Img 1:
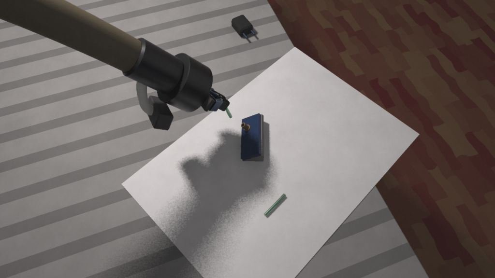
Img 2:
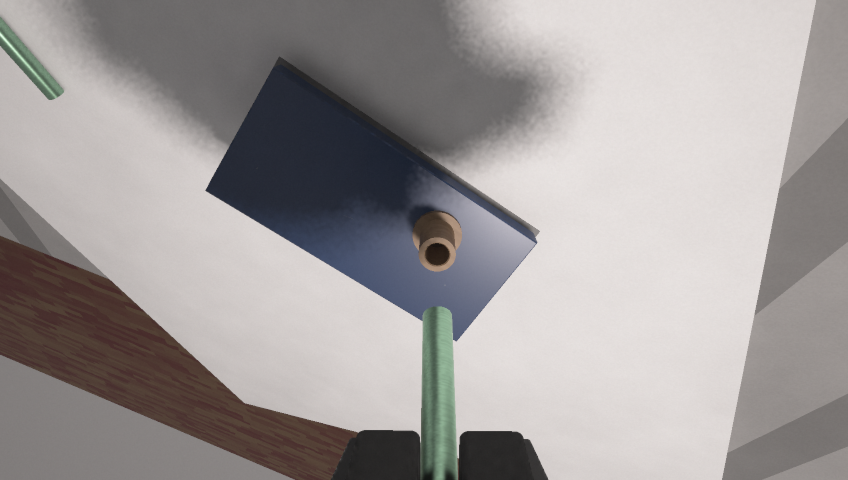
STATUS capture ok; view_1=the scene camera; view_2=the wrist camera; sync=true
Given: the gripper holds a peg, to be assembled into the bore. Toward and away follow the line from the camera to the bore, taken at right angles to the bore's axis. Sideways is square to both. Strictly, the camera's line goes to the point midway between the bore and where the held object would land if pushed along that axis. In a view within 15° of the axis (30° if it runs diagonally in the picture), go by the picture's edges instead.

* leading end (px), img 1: [230, 116]
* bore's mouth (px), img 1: [242, 124]
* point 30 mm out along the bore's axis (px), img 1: [232, 117]
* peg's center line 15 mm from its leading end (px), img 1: [227, 110]
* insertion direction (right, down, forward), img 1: [0.57, 0.41, 0.71]
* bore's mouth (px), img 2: [437, 254]
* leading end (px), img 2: [437, 316]
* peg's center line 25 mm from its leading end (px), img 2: [438, 436]
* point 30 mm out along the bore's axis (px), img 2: [437, 316]
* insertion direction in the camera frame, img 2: [0.02, -0.38, 0.93]
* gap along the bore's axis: 33.1 mm
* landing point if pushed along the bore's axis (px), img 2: [437, 248]
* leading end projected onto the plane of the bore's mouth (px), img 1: [242, 125]
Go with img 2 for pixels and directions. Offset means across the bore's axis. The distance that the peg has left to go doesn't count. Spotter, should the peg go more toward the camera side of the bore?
No
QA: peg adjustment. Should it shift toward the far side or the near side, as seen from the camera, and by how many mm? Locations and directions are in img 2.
Far side, 1.7 mm
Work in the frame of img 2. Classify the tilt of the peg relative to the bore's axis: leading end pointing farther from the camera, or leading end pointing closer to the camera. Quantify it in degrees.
closer, 19 deg
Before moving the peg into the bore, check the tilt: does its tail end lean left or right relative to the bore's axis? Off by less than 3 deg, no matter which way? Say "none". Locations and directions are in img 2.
none
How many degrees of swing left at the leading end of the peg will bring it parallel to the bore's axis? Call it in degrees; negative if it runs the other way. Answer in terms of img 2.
-1
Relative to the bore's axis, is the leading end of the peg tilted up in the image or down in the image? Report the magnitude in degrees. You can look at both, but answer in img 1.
down, 18 deg
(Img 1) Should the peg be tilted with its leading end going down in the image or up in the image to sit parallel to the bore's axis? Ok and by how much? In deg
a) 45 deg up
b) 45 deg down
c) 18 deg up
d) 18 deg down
c
